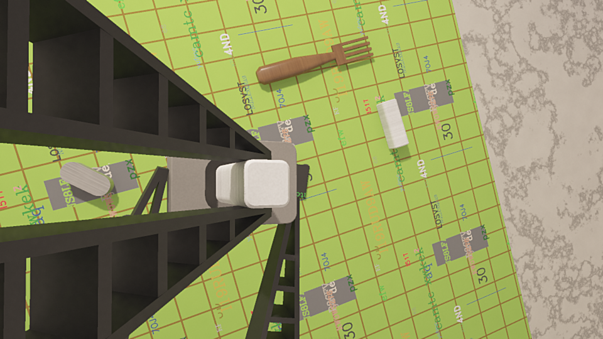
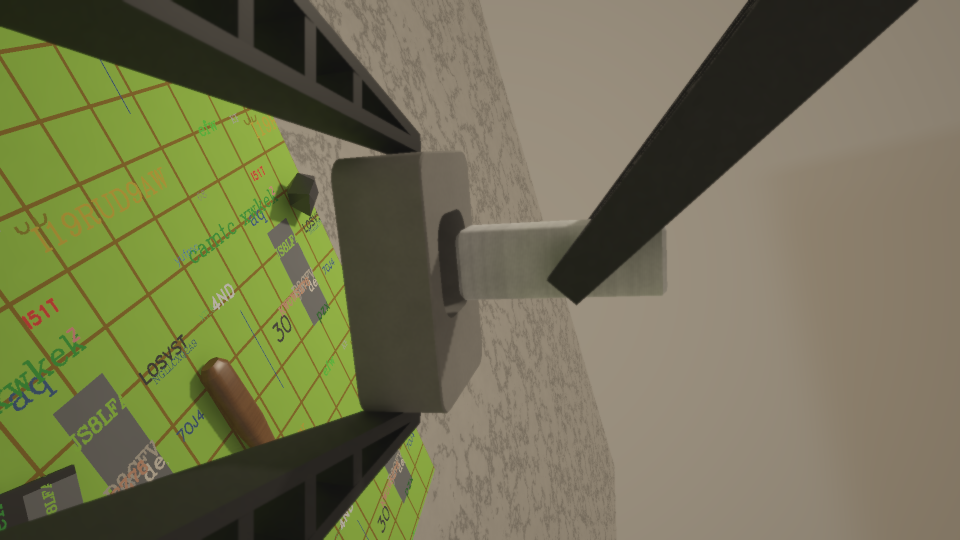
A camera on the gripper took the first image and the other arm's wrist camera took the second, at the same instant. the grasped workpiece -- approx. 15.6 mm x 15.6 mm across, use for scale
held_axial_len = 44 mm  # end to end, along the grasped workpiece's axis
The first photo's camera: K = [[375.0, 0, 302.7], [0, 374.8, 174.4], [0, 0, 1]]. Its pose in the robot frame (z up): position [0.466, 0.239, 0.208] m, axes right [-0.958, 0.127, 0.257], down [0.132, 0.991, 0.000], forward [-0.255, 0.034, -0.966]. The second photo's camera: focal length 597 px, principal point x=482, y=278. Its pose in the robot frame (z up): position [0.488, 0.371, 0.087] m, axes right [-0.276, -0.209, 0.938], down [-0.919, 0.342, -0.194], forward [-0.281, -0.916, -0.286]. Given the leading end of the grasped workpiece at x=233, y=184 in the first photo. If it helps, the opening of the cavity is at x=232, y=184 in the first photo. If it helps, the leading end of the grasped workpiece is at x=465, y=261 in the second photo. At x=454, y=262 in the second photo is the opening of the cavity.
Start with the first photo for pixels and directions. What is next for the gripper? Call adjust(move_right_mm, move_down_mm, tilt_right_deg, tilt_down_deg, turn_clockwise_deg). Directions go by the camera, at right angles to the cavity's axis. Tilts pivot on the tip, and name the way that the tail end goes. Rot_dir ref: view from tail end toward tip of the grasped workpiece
adjust(0.0, 0.0, 0, 0, 0)
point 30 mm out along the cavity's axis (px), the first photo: x=253, y=183
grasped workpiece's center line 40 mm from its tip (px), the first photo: x=264, y=183
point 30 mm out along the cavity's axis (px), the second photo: x=586, y=257
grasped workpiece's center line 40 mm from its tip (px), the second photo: x=645, y=255
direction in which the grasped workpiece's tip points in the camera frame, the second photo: [-0.97, 0.03, 0.23]
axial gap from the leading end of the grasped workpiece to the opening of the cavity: 2.5 mm
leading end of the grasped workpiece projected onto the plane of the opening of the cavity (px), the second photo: x=454, y=262
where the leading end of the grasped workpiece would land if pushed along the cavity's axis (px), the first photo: x=232, y=184
